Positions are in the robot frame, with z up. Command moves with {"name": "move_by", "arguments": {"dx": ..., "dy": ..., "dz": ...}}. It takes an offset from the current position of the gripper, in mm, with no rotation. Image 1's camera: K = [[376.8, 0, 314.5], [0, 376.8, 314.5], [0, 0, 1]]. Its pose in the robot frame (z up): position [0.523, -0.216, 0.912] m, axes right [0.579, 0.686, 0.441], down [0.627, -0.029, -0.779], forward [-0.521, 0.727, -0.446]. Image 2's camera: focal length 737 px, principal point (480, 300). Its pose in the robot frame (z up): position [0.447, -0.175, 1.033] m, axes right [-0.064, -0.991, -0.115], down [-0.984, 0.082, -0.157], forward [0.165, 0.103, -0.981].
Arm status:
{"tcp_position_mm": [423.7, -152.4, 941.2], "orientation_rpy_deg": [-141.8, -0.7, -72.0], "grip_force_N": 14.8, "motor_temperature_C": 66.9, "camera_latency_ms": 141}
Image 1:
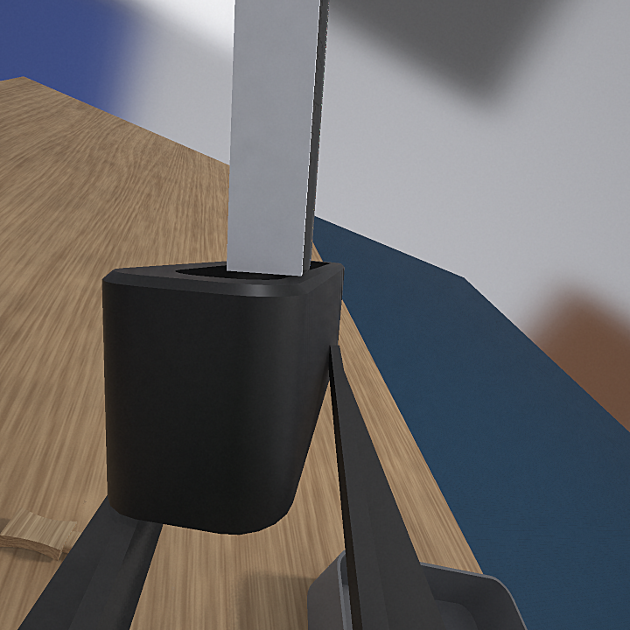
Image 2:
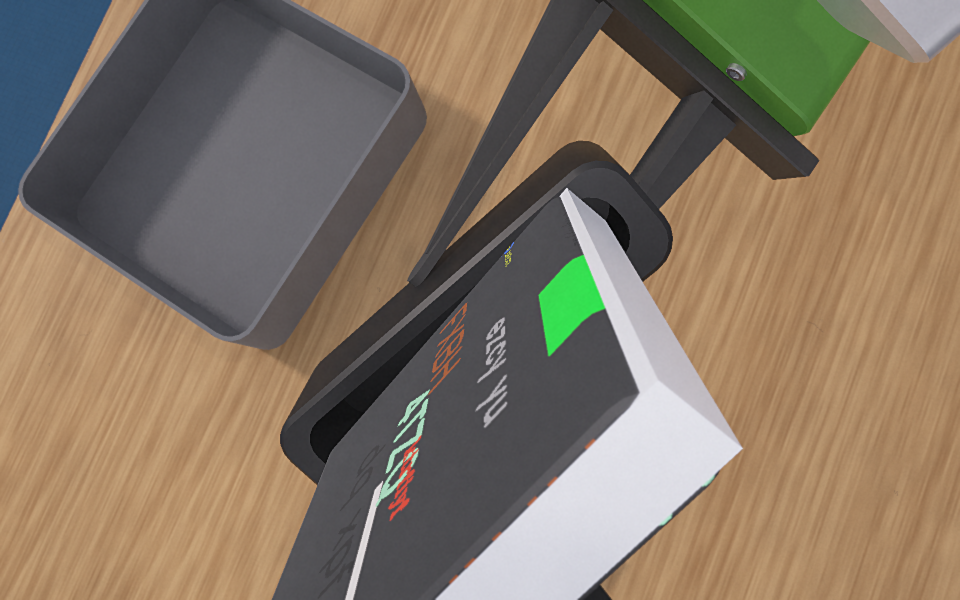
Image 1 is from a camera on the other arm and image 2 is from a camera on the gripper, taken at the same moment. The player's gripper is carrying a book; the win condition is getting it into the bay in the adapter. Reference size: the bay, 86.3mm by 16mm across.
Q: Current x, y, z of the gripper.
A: [423.7, -152.4, 941.2]
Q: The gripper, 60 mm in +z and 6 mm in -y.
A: {"name": "move_by", "arguments": {"dx": 0.0, "dy": -6.0, "dz": 60.0}}
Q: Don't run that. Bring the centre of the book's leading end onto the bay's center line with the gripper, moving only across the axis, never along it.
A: {"name": "move_by", "arguments": {"dx": 0.7, "dy": -1.2, "dz": 0.3}}
